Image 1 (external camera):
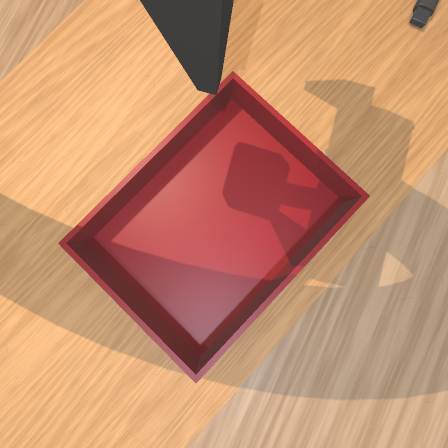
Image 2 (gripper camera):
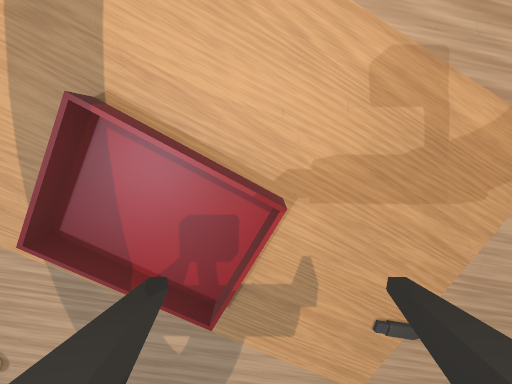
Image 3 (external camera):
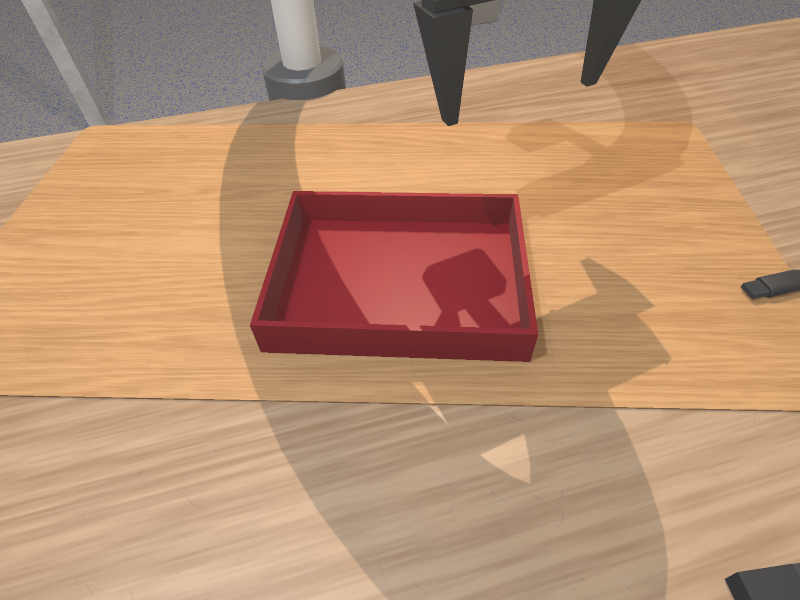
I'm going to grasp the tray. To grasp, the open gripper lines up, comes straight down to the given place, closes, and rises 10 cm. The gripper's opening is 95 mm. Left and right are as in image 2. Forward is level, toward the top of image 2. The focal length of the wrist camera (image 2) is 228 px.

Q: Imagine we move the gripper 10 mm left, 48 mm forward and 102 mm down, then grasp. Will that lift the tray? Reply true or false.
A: false
